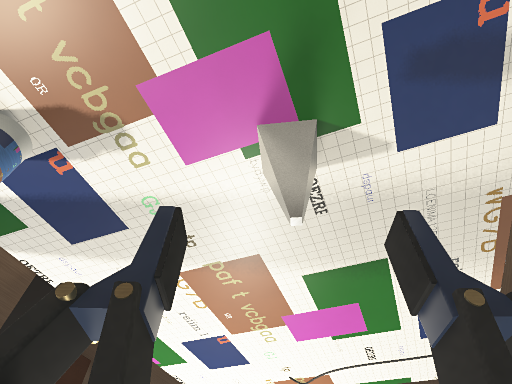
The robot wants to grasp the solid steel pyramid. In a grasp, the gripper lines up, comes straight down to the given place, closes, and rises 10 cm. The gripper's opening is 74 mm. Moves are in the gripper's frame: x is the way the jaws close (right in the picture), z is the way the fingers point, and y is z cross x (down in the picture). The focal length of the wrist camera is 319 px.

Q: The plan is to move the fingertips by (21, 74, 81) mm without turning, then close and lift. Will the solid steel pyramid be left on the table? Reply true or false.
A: true

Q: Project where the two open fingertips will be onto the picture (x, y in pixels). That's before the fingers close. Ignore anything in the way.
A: (250, 217) and (355, 219)

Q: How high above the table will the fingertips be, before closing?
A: 60 mm
